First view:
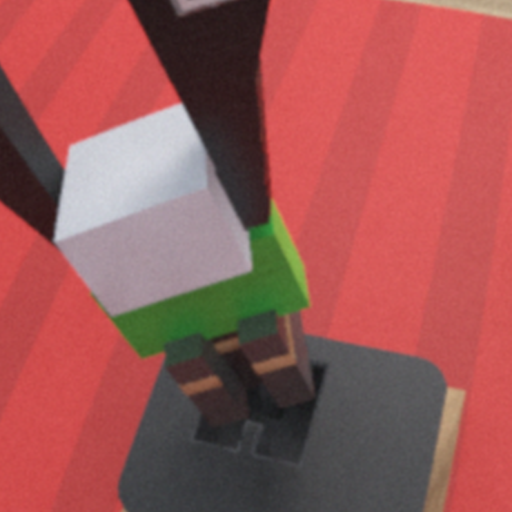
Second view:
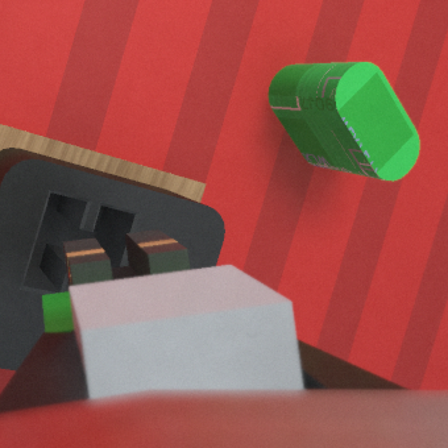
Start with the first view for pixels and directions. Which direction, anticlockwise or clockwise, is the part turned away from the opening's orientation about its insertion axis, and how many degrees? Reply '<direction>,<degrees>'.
anticlockwise,24
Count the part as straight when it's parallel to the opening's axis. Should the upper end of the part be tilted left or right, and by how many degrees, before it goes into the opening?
Right, 13 degrees
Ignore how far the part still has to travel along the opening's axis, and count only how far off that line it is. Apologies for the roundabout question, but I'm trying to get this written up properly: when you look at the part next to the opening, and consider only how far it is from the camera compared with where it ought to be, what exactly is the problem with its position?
It's too close to the camera
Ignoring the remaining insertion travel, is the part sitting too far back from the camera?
No.
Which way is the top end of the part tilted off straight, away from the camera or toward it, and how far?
Away from the camera, 10 degrees
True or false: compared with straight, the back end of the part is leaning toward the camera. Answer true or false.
false
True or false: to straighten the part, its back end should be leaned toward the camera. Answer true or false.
true
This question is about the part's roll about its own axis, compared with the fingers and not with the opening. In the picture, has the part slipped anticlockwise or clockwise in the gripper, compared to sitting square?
anticlockwise
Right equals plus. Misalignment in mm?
2 mm
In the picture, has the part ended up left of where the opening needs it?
No
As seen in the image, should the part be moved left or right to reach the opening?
Left
